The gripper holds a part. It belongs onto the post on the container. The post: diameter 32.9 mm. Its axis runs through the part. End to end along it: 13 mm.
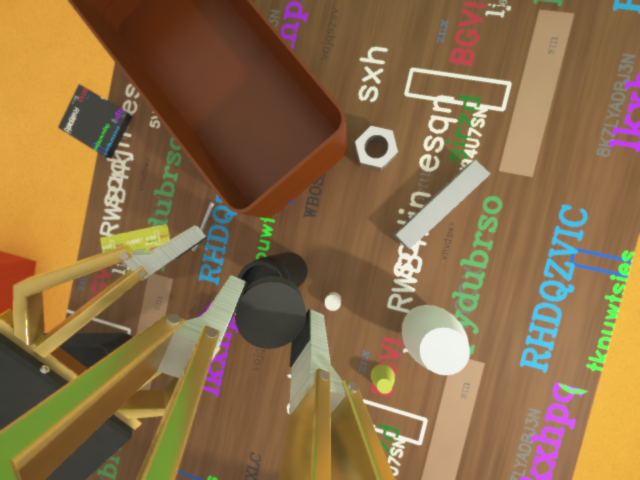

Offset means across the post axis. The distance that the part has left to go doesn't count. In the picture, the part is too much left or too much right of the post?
Too much right

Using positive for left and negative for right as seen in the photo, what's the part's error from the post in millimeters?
-13.1 mm

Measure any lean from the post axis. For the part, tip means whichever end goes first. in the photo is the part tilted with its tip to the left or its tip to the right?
left

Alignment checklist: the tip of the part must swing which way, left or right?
right

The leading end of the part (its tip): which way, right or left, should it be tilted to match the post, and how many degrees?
Right, 17°

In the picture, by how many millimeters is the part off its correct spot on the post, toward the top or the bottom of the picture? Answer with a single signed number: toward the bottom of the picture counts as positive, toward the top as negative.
+10.0 mm

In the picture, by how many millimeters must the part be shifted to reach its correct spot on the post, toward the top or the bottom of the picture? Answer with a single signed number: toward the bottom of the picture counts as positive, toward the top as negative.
-10.0 mm

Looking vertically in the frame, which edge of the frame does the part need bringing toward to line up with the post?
The top edge

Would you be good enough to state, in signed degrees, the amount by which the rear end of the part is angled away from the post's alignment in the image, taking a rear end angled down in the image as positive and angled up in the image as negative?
+7°
